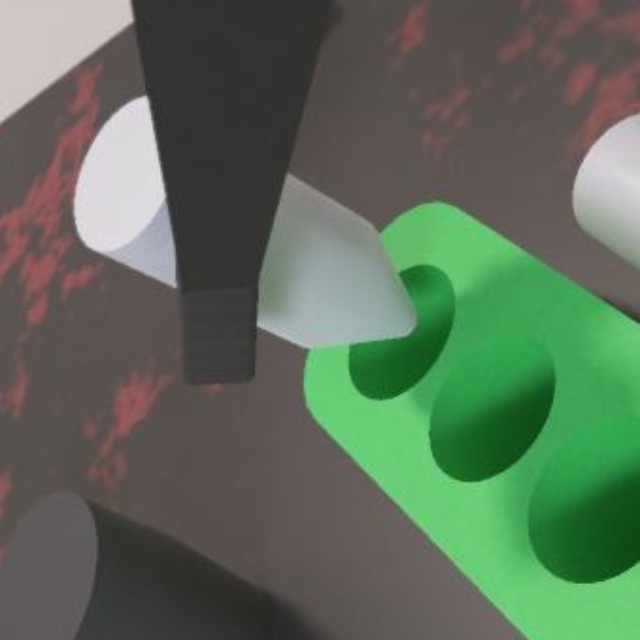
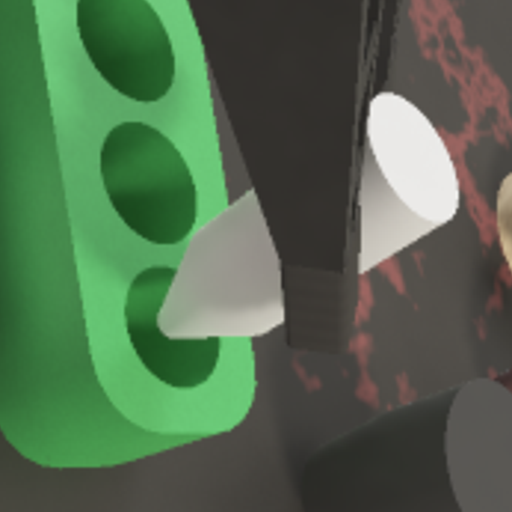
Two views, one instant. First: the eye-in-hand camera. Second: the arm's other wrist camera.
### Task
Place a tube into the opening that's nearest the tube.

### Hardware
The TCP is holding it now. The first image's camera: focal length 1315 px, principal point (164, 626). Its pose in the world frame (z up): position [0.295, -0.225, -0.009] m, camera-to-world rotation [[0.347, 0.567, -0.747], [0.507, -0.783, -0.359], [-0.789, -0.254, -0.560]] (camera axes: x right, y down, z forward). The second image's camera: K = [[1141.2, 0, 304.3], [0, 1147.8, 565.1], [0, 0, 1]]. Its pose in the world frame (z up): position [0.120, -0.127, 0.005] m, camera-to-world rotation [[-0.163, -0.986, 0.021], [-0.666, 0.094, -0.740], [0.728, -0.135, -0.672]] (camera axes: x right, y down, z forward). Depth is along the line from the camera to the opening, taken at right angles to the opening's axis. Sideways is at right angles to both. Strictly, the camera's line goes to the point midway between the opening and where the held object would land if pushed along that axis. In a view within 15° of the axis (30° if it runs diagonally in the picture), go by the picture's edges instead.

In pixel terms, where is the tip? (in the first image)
(404, 321)

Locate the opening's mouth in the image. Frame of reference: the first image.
(399, 332)

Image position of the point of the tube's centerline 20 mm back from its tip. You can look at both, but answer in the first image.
(298, 265)

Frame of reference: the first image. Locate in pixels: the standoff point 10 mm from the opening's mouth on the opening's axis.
(342, 301)

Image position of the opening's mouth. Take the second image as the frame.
(174, 327)

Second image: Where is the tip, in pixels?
(168, 324)

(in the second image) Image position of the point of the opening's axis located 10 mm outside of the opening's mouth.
(221, 307)

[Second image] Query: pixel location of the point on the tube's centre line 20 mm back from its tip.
(261, 261)

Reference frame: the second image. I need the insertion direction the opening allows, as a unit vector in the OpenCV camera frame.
[-0.73, 0.13, 0.67]

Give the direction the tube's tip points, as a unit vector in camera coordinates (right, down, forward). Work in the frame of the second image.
[-0.70, 0.28, 0.66]

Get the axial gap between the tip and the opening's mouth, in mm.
0

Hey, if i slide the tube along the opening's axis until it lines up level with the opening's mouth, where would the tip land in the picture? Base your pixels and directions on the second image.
(166, 325)

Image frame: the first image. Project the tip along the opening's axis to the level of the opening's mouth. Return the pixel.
(406, 322)

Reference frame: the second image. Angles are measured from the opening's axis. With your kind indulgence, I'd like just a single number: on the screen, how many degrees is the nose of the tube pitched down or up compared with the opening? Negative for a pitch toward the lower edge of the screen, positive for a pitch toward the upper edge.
-8°

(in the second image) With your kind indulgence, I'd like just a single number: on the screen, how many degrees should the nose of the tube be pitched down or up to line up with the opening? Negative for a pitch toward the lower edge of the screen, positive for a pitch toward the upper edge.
+8°

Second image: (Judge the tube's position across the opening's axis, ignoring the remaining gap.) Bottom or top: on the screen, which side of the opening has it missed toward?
top

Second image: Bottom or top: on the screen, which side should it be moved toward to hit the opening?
bottom

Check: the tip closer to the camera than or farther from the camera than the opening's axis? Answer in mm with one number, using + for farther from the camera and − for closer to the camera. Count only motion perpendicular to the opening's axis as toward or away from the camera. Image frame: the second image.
-1

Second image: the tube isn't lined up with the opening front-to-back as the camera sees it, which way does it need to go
back, away from the camera

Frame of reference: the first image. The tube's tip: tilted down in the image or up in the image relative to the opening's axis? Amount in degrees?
1 deg up
